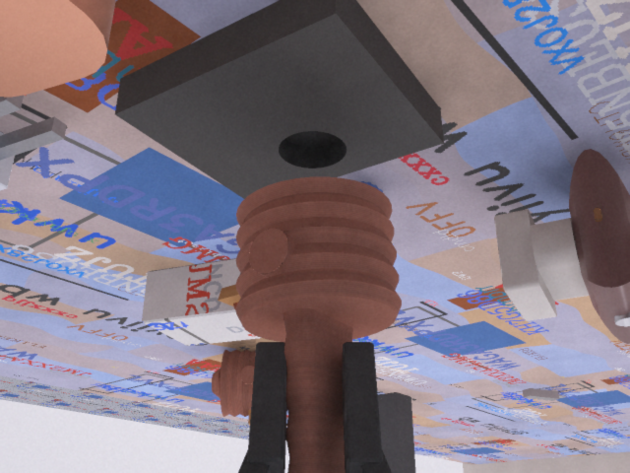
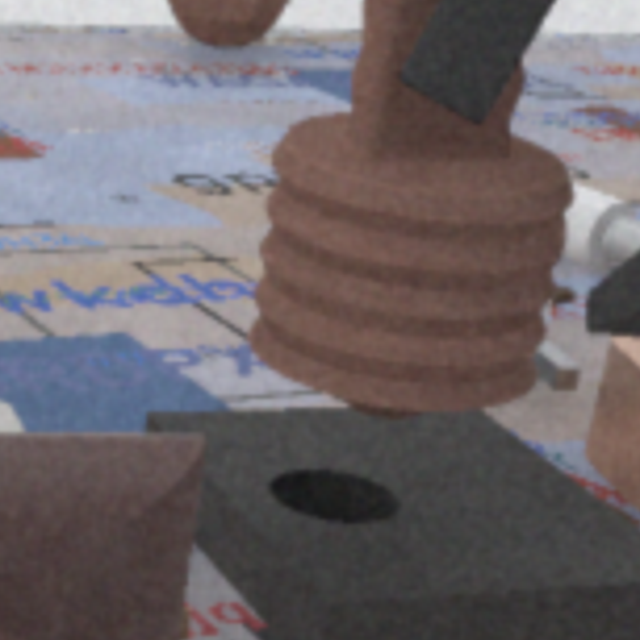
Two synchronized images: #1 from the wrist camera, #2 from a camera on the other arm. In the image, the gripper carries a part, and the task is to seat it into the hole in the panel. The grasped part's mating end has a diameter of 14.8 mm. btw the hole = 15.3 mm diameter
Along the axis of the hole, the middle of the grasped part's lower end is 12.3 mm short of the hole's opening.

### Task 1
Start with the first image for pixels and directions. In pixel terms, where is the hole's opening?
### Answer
(312, 150)
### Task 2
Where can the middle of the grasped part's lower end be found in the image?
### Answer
(313, 190)
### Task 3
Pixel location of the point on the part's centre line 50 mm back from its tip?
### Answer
(324, 435)
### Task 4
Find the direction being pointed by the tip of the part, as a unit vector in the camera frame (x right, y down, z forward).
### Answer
[-0.04, -0.91, 0.42]
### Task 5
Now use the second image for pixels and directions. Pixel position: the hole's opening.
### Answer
(334, 495)
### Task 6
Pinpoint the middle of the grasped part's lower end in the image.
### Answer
(383, 402)
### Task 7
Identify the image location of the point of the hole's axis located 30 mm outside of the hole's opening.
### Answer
(377, 243)
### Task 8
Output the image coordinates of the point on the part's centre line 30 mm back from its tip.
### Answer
(428, 139)
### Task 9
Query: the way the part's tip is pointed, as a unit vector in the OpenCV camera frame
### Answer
[-0.09, 0.87, 0.48]
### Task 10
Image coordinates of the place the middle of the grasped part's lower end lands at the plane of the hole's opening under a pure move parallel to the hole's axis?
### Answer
(365, 501)
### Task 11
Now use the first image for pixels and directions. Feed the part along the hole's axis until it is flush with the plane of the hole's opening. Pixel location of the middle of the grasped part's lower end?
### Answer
(313, 141)
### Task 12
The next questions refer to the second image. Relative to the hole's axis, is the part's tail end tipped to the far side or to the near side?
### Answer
Near side
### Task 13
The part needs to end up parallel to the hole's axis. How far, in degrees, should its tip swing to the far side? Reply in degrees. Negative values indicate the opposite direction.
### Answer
-2
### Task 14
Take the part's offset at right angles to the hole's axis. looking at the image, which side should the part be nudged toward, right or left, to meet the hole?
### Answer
left
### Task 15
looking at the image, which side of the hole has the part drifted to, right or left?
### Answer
right
